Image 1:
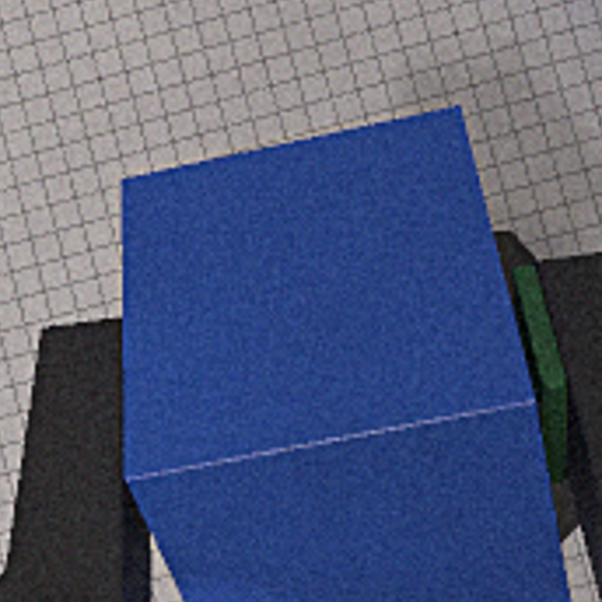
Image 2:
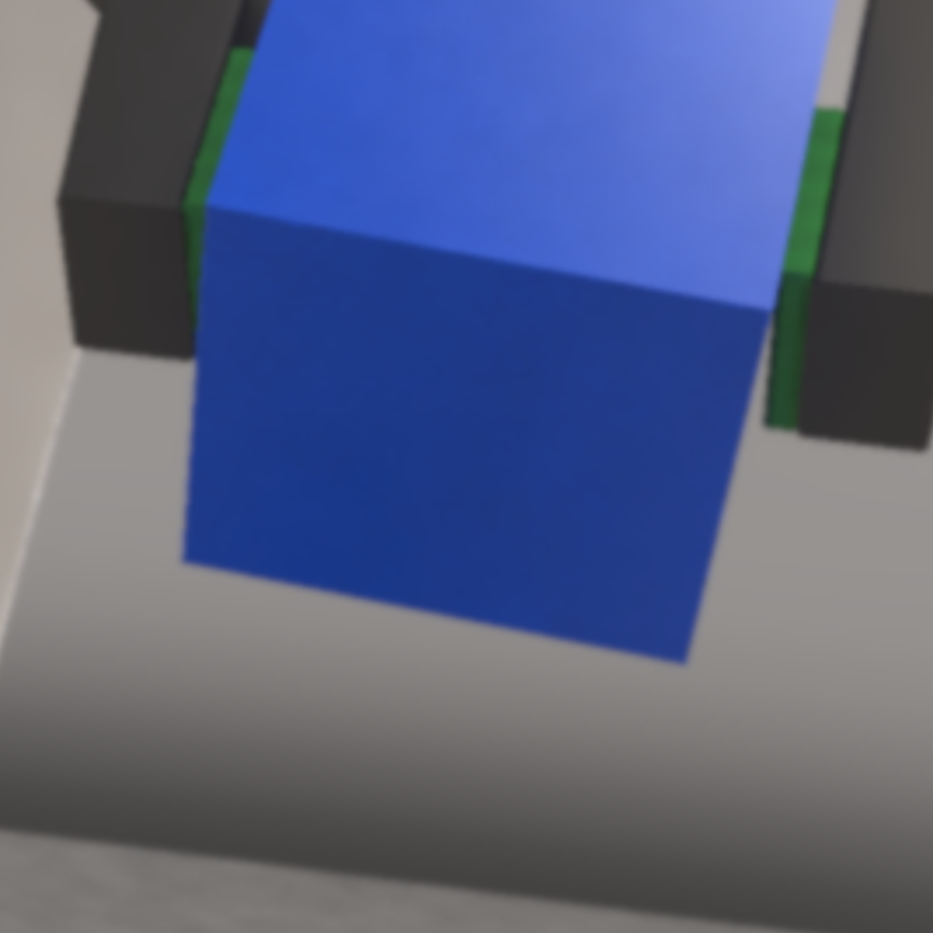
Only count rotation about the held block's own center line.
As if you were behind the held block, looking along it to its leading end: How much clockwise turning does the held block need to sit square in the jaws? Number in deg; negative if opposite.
6
